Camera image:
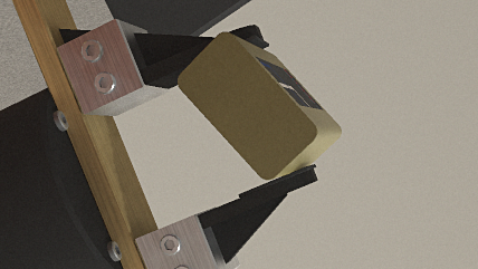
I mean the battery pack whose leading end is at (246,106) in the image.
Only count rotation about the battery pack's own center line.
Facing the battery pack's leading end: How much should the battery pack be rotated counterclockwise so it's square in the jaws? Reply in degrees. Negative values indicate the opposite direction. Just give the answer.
-21
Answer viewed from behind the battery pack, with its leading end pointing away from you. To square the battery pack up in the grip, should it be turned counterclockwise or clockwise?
counterclockwise
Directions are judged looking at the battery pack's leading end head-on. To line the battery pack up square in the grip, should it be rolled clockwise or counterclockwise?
clockwise
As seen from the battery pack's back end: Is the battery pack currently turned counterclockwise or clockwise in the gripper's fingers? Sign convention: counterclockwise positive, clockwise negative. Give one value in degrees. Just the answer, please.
-21
